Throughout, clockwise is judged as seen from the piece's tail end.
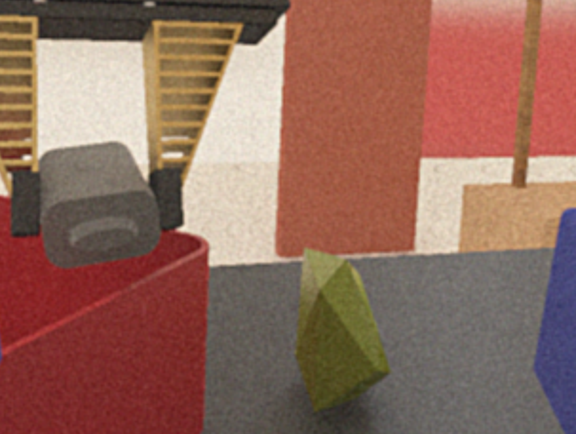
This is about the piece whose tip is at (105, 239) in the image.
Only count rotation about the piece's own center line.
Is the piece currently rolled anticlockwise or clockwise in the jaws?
Clockwise
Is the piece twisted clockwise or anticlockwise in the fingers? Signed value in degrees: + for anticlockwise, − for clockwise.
-7
